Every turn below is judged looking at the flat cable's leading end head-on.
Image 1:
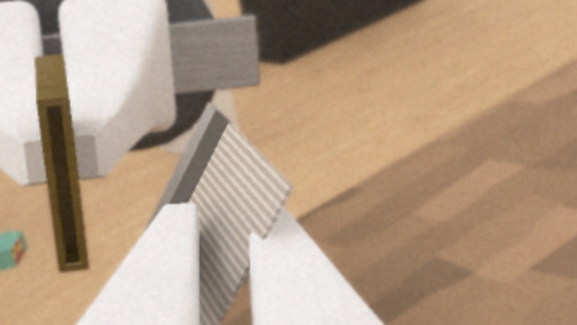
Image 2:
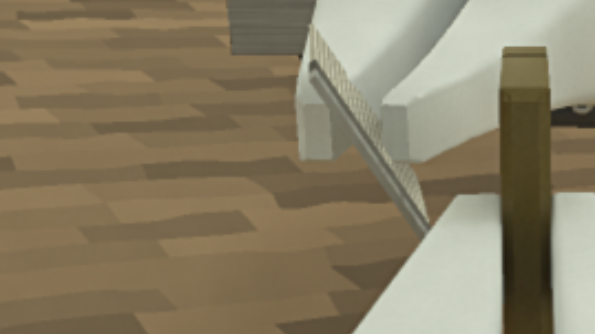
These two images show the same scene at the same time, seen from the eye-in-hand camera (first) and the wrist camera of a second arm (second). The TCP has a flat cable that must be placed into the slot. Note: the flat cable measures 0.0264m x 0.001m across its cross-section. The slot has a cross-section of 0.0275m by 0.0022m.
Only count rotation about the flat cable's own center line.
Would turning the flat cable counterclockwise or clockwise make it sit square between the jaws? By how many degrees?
Clockwise, 30 degrees
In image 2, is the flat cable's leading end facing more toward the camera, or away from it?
Toward
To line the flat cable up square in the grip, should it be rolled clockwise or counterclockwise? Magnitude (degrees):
Clockwise, 30 degrees
